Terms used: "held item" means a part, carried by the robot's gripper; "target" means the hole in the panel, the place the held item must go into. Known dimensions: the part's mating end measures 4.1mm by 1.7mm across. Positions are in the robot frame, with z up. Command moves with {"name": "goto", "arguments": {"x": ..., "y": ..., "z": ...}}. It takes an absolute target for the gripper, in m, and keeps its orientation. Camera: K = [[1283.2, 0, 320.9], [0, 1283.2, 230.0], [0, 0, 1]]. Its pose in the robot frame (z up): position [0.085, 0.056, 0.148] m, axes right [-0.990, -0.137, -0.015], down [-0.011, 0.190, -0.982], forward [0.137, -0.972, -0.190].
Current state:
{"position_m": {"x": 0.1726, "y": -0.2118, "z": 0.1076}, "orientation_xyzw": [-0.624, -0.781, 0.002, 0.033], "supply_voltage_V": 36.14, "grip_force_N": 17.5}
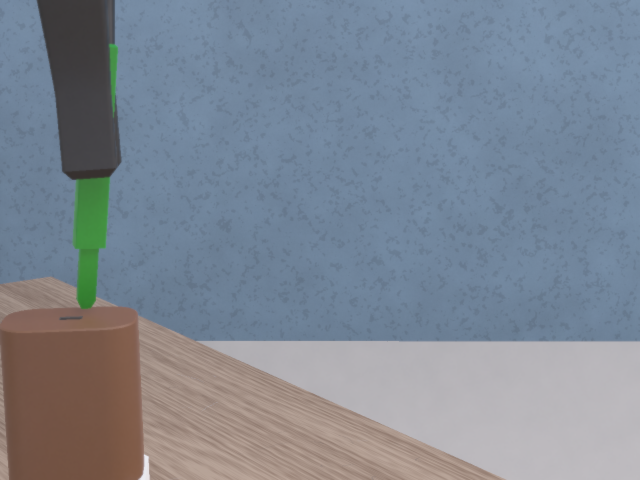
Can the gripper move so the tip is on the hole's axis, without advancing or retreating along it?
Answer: {"name": "goto", "arguments": {"x": 0.1747, "y": -0.2075, "z": 0.1076}}
